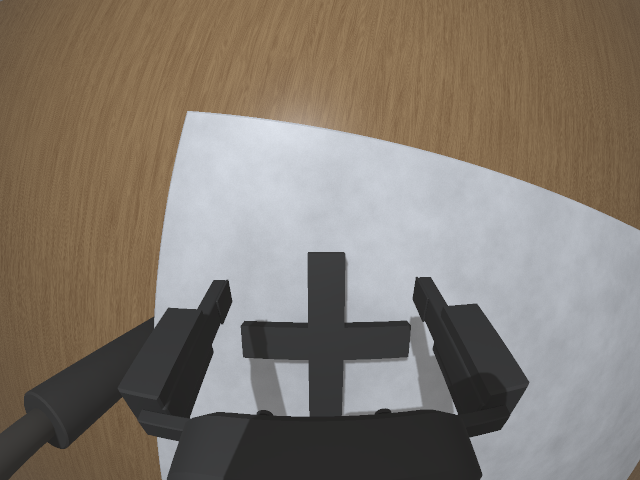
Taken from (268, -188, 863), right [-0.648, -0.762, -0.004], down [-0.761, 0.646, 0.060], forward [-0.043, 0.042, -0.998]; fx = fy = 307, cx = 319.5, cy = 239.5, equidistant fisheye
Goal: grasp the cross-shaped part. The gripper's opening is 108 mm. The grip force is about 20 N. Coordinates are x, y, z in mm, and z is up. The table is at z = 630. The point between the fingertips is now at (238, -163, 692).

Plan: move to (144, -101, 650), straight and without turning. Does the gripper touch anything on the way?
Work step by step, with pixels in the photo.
Path of the gripper's tip: (322, 290) to (338, 410)
Height above the table: 62 mm to 20 mm
Nothing is in the way.
Answer: No.
